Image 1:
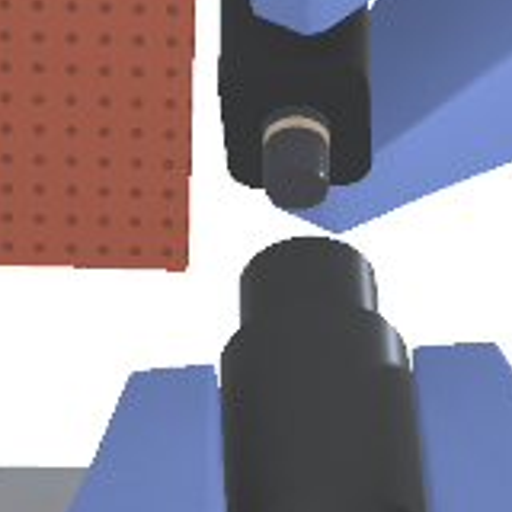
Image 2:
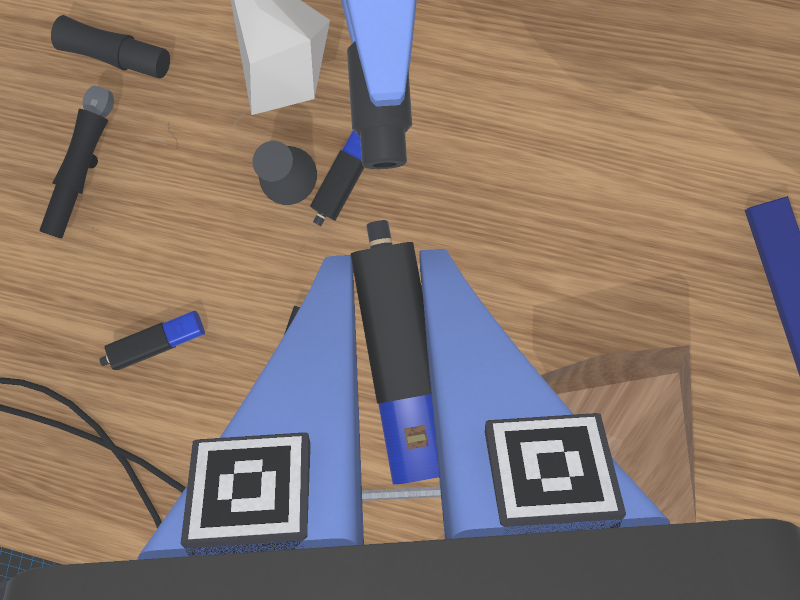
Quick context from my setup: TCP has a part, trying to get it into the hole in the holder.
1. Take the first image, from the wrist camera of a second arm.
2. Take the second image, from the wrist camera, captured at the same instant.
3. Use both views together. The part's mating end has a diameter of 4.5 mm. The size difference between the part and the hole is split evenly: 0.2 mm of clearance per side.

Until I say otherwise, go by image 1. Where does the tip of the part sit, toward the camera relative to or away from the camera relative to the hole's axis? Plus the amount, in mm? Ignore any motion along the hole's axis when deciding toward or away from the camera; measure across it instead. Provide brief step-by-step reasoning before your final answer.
Image 1: tip at [296, 189], hole at [306, 282]
Image 2: tip at [377, 222], hole at [384, 165]
Let g be the gap along the axis, d the offset away from image 1's camera, and s the offset to the right in image 1
s ≈ -0.2 mm
In image 1 it looks 6.3 mm out along the axis: 0.7 g - 0.72 d = 6.3
In image 2 it looks 11.1 mm out along the axis: 0.98 g - 0.2 s = 11.1
Solving: g = 11.3 mm, d = 2.2 mm
=> Away, 2.2 mm
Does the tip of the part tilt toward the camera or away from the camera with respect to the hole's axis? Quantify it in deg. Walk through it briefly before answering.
Tip at [296, 189]
10 mm back along its center line: [296, 79]
If it were straight, that would be at [288, 92]
The difference has a component of 12.7 px toward the camera
At about 11.22 px/mm, that's 12.7 / 11.22 = 1.1 mm
Its back end leans asin(1.1 / 10) = 6° that way, so its tip points away from the camera
=> Away, 6°
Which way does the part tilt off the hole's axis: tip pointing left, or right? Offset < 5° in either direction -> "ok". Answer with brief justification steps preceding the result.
Tip at [296, 189]
10 mm back along its center line: [296, 79]
If it were straight, that would be at [288, 92]
The difference has a component of 8.4 px right
At about 14.37 px/mm, that's 8.4 / 14.37 = 0.6 mm
Its back end leans asin(0.6 / 10) = 3° that way, so its tip points left
=> ok
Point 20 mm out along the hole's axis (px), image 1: [290, 79]
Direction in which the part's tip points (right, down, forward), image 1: [0.00, 0.85, -0.53]
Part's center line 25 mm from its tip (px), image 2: [399, 348]
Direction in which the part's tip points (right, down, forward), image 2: [-0.18, -0.98, 0.08]
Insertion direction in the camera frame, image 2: [-0.07, -1.00, 0.02]
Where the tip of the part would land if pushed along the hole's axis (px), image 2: [373, 165]
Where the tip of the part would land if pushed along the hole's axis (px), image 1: [306, 307]
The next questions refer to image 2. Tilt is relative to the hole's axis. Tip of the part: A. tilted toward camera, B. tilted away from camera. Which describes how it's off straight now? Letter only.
B
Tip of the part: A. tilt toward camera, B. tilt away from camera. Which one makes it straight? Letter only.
A
